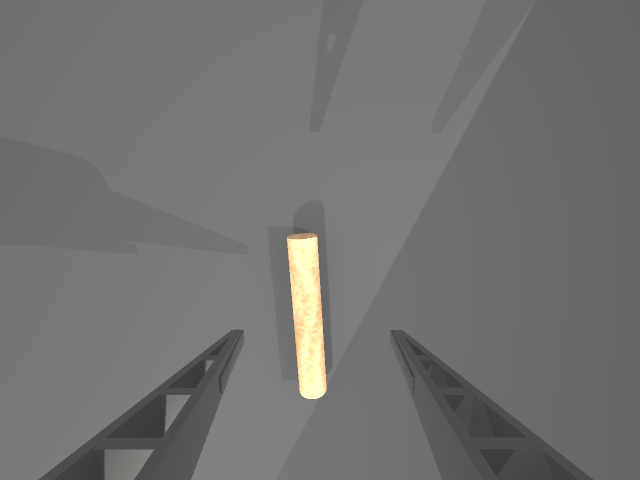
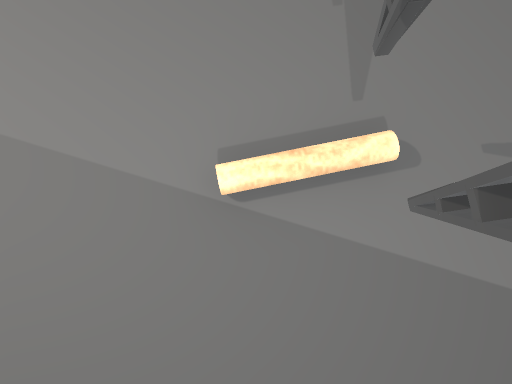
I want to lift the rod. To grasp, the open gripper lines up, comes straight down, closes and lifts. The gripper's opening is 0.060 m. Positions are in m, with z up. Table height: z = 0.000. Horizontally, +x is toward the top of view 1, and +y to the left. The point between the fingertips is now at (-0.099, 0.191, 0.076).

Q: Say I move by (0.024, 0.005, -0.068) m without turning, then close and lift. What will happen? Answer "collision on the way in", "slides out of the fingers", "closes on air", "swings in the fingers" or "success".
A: success

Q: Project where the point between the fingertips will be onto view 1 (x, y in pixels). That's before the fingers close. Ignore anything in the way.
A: (309, 242)

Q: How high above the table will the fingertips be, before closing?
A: 0.009 m

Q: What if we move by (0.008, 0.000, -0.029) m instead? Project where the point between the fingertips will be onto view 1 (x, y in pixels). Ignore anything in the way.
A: (317, 290)

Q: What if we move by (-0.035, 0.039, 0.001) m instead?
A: (228, 411)

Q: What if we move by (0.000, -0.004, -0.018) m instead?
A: (326, 316)

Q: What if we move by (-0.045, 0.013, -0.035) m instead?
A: (293, 377)
